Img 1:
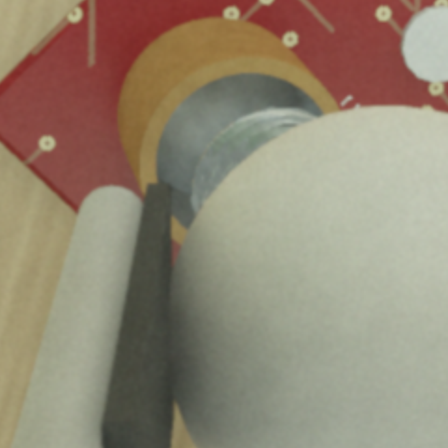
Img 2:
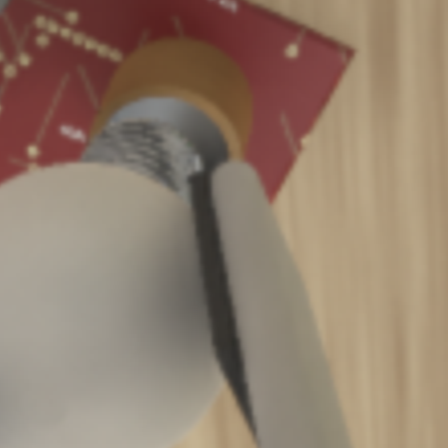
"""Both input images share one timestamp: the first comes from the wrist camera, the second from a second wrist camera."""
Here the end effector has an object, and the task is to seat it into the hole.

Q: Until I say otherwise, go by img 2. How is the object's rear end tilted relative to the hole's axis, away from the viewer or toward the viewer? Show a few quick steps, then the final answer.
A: Leading end at (143, 171)
30 mm back along its center line: (84, 311)
If it were straight, that would be at (97, 307)
The difference has a component of 7.8 px away from the viewer
At about 8.96 px/mm, that's 7.8 / 8.96 = 0.9 mm
Its rear end leans asin(0.9 / 30) = 2° that way, so its leading end points toward the viewer
Final answer: Away

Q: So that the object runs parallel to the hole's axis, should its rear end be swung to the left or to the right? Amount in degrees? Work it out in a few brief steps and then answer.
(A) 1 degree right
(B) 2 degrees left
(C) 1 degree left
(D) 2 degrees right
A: Leading end at (143, 171)
30 mm back along its center line: (84, 311)
If it were straight, that would be at (97, 307)
The difference has a component of 11.4 px to the left
At about 10.59 px/mm, that's 11.4 / 10.59 = 1.1 mm
Its rear end leans asin(1.1 / 30) = 2° that way, so its leading end points to the right
Final answer: D

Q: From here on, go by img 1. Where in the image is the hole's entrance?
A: (246, 161)

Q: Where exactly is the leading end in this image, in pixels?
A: (272, 187)

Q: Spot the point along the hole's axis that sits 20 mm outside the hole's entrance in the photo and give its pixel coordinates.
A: (297, 240)

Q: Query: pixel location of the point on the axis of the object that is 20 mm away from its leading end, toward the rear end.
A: (341, 272)

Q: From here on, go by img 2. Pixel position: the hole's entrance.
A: (163, 159)

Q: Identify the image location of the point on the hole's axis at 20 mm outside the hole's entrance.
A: (137, 241)

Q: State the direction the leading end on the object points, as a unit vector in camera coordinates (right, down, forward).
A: [0.23, -0.48, 0.85]

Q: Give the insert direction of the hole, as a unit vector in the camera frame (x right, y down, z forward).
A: [0.19, -0.47, 0.86]

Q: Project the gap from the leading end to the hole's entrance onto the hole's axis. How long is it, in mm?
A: 4.3 mm

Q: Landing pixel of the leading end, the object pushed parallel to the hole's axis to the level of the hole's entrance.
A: (149, 155)

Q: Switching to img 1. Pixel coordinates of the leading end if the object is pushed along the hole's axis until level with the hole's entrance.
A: (262, 172)
